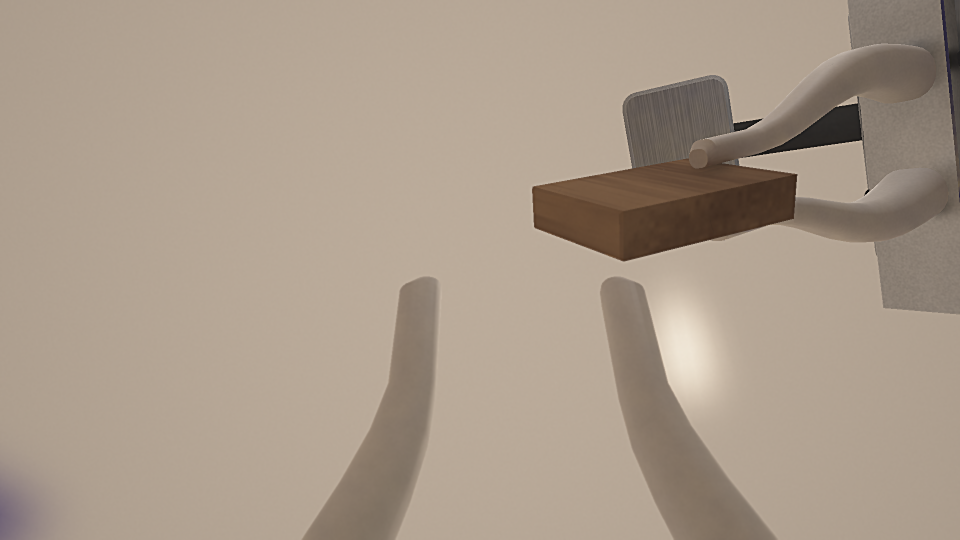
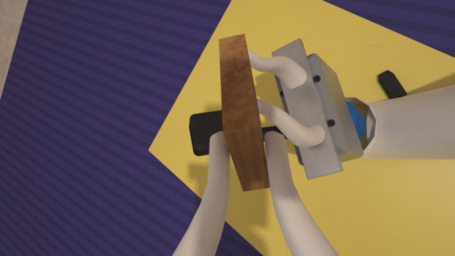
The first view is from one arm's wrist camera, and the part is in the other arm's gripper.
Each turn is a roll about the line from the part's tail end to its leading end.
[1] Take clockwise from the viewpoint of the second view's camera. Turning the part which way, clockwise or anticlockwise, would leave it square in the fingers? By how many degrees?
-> Clockwise, 12°
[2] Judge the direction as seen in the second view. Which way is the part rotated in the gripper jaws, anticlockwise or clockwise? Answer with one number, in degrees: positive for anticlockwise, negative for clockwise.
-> 12
